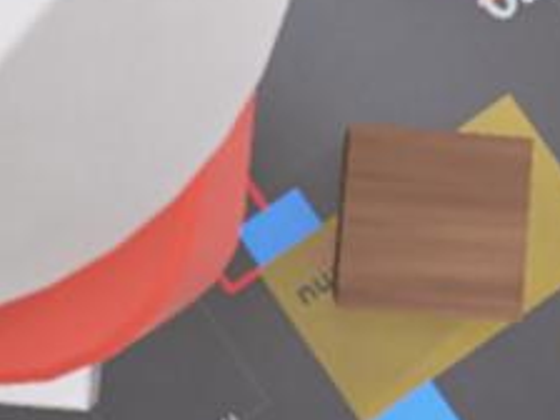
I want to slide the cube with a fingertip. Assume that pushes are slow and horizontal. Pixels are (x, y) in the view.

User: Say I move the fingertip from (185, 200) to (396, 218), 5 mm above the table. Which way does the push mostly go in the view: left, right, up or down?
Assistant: right

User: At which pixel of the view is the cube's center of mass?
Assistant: (423, 222)

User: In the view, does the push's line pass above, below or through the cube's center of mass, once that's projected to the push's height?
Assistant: Through it

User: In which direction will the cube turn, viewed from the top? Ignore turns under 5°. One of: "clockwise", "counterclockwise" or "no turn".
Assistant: no turn
